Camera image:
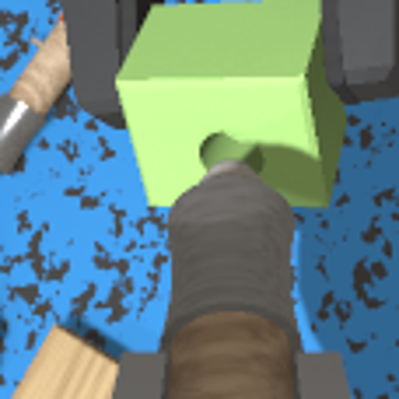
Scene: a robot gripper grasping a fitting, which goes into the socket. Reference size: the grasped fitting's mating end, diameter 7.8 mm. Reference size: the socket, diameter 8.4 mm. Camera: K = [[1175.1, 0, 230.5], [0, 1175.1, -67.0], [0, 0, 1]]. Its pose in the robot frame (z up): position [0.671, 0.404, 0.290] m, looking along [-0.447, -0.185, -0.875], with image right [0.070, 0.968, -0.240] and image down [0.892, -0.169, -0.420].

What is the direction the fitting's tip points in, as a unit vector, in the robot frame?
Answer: [-0.83, -0.08, -0.55]
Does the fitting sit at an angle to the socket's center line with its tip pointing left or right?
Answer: Left
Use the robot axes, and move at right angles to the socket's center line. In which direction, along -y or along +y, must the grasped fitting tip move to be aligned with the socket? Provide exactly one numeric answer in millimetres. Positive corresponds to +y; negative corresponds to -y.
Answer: -3.4
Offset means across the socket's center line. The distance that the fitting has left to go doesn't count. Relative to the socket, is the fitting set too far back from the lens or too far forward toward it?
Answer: Too far forward toward the lens, 6.2 mm.
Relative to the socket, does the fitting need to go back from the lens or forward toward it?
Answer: Back from the lens, 6.2 mm.
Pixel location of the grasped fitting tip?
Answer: [231, 175]
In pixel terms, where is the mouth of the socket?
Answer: [231, 157]
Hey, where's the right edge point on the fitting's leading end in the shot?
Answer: [251, 179]
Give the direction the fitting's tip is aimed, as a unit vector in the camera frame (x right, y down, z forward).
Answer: [0.00, -0.50, 0.87]
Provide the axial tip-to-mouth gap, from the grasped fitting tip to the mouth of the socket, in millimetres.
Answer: 9.7 mm
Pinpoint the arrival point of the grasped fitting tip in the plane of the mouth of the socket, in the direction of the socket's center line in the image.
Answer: [248, 123]
